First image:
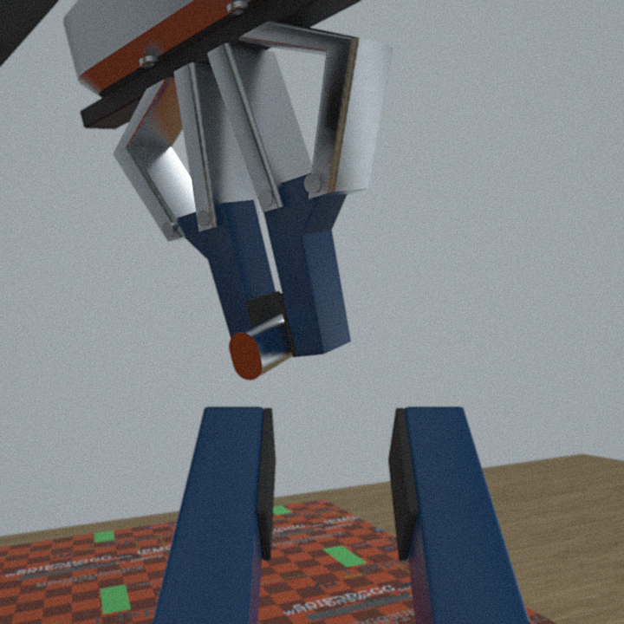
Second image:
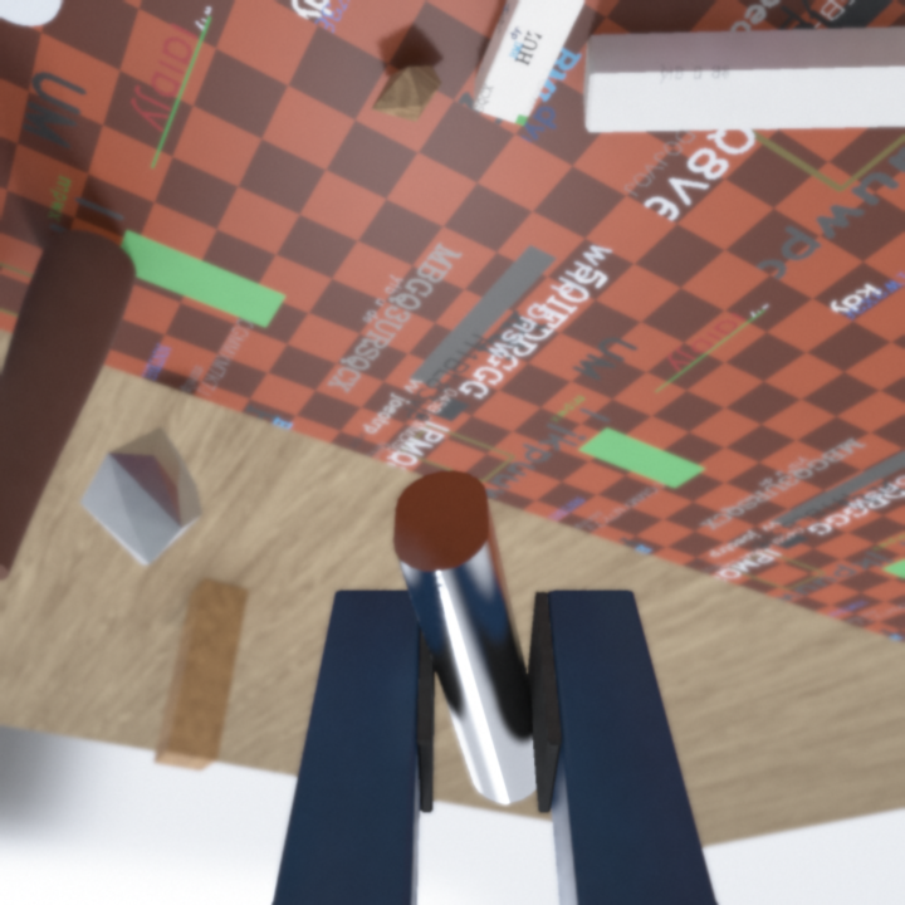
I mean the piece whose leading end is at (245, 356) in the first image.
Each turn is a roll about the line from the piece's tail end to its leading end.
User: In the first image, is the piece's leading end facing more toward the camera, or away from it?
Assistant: Toward

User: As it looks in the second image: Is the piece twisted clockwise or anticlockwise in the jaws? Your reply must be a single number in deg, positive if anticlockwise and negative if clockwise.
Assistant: +0.3
